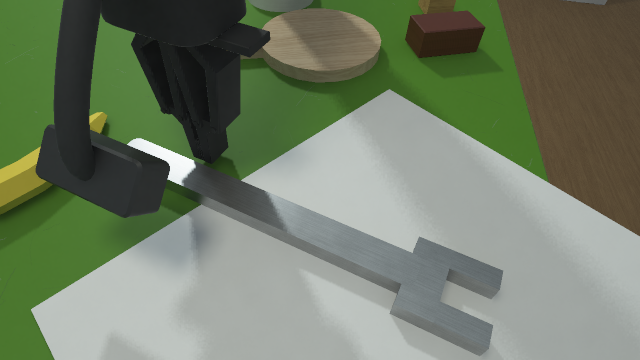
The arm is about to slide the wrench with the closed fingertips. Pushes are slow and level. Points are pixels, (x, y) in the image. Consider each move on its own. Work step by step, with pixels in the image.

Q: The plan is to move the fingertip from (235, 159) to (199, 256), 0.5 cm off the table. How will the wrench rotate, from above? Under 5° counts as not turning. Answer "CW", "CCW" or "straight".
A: Center of mass: (301, 227)
Looking along the push, its line passes 6.2 cm right of the center of mass.
Pushing on the right turns it counterclockwise.
Answer: CCW

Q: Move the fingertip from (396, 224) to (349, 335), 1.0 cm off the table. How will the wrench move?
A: Center of mass: (301, 227)
Looking along the push, its line passes 5.9 cm left of the center of mass.
Pushing on the left turns it clockwise.
Answer: It slides, and turns clockwise by about 25° (seen from above).

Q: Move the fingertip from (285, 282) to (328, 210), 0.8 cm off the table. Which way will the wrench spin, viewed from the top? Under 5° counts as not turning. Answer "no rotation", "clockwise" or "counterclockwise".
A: Center of mass: (301, 227)
Looking along the push, its line passes 1.1 cm right of the center of mass.
Pushing on the right turns it counterclockwise.
Answer: counterclockwise
